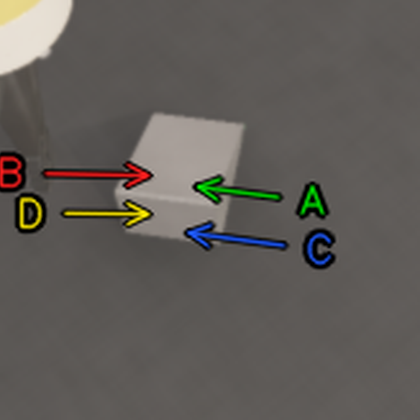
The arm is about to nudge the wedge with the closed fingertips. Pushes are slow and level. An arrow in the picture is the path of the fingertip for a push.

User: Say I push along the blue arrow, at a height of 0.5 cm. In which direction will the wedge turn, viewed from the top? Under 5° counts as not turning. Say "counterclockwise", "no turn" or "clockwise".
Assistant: clockwise
